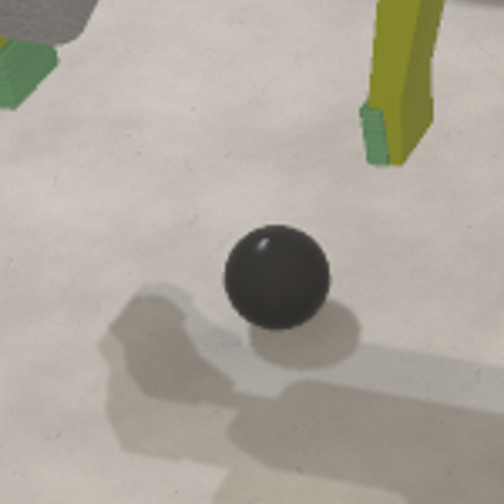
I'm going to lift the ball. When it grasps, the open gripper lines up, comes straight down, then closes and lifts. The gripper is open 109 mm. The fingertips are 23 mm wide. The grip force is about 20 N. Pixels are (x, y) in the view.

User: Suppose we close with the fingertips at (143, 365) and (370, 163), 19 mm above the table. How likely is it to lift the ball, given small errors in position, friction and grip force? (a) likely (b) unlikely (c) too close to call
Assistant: c
